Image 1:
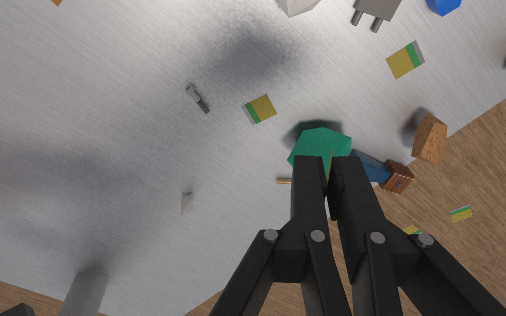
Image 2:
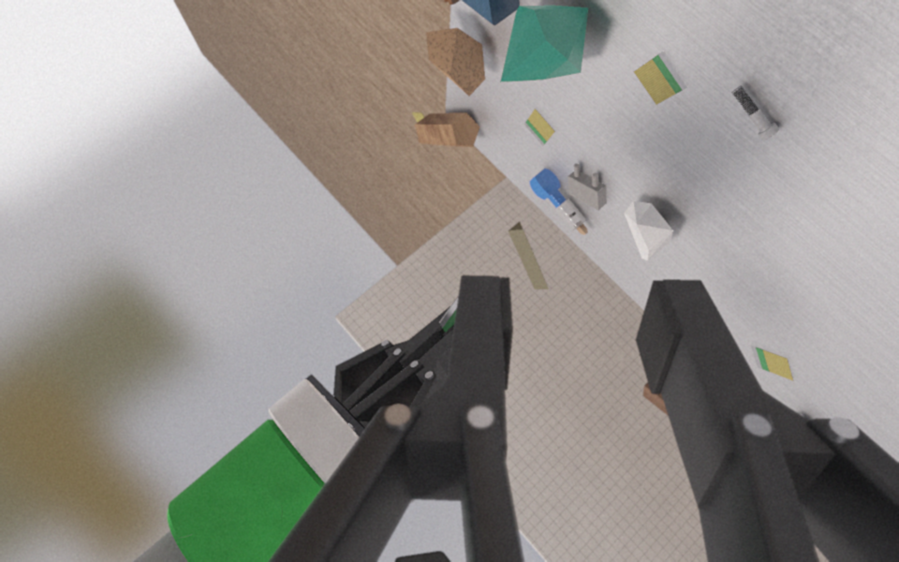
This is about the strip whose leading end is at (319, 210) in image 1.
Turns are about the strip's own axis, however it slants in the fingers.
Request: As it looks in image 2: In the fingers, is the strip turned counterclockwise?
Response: Yes
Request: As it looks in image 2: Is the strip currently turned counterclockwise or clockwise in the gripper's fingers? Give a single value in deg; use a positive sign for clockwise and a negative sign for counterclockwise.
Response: -15
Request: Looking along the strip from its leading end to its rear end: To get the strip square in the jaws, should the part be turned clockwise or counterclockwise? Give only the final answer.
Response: Clockwise
